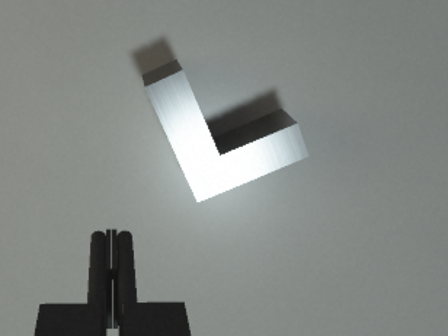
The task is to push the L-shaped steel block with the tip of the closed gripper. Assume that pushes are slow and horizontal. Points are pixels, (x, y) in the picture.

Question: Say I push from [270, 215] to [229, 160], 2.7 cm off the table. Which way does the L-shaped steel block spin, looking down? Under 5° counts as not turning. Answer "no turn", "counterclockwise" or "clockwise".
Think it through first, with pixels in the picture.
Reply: In the picture, it goes mostly up.
The center of mass is at [213, 137]. Projected to the push's height, it's at [217, 143].
The push's line passes through the center of mass.
Pushing up, through the center of mass, slides it with almost no turn.
Answer: no turn
